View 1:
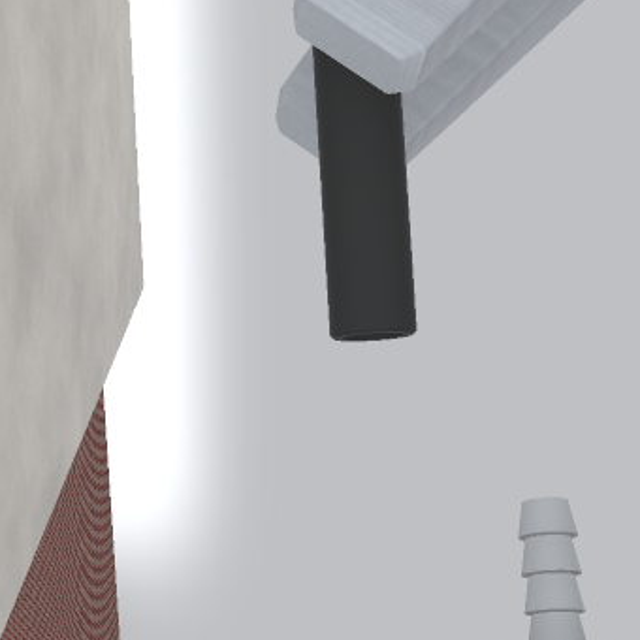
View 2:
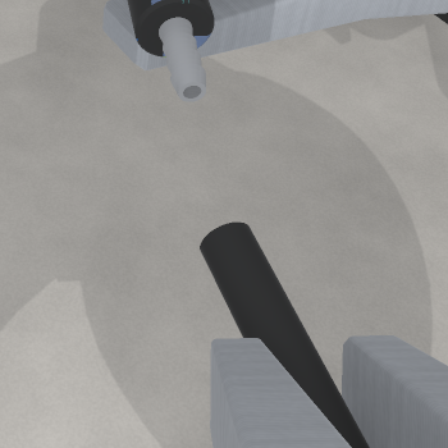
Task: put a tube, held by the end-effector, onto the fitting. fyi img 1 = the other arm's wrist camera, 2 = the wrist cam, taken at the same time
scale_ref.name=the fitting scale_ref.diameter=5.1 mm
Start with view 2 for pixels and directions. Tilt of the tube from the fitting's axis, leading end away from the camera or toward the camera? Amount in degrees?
Toward, 7°
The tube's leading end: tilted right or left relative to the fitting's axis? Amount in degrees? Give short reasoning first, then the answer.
Leading end at [224, 237]
20 mm back along its center line: [290, 365]
If it were straight, that would be at [258, 367]
The difference has a component of 31.2 px right
At about 8.01 px/mm, that's 31.2 / 8.01 = 3.9 mm
Its tail end leans asin(3.9 / 20) = 11° that way, so its leading end points left
Answer: Left, 11°
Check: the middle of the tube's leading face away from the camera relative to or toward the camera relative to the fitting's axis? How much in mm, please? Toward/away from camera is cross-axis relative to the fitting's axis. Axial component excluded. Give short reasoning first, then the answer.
View 2: leading end at [224, 237], fitting at [192, 92]
View 1: leading end at [373, 336], fitting at [544, 501]
Let g be the gap along the axis, d the offset away from view 2's camera, and s the offset to the right in view 2
s ≈ -1.0 mm
In view 2 it looks 21.1 mm out along the axis: 0.73 g + 0.68 d = 21.1
In view 1 it looks -13.5 mm across the axis (right is positive): -0.83 d + 0.56 s = -13.5
Solving: g = 14.4 mm, d = 15.6 mm
Answer: Away, 15.6 mm
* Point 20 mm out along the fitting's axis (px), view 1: [526, 291]
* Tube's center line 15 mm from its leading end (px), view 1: [363, 171]
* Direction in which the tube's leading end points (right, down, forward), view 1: [0.05, 1.00, -0.07]
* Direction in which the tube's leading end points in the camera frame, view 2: [-0.29, -0.71, 0.64]
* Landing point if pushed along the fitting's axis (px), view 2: [203, 160]
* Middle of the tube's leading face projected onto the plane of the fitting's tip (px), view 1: [381, 493]
